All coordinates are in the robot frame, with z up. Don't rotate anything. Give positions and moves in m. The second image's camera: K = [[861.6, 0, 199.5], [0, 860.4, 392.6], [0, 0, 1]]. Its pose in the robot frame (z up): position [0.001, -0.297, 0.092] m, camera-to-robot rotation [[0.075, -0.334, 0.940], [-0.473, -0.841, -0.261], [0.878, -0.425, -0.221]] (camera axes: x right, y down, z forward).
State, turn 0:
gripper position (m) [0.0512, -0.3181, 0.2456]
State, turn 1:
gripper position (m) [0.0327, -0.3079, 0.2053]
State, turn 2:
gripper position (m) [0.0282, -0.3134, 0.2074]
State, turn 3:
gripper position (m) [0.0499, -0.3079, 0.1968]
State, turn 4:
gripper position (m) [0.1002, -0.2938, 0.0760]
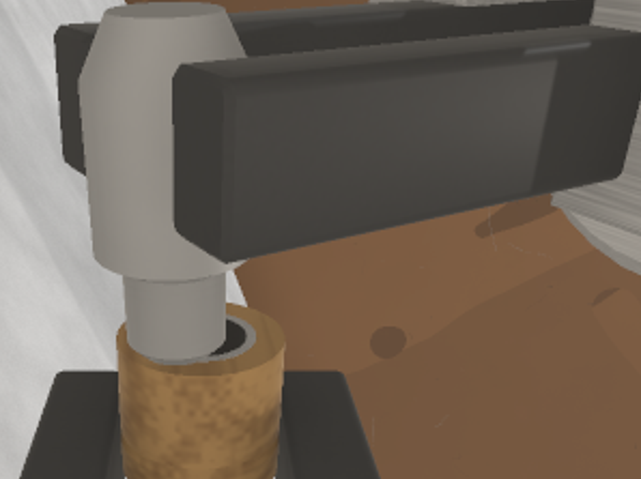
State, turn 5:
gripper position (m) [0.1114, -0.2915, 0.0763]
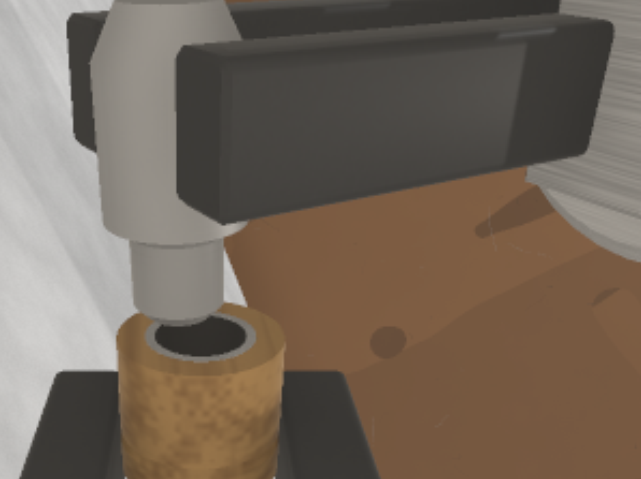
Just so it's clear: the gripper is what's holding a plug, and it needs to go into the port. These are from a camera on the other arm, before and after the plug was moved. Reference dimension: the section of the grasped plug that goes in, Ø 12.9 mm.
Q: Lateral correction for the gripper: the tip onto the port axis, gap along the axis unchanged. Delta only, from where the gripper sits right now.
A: [0.0000, -0.0015, 0.0027]
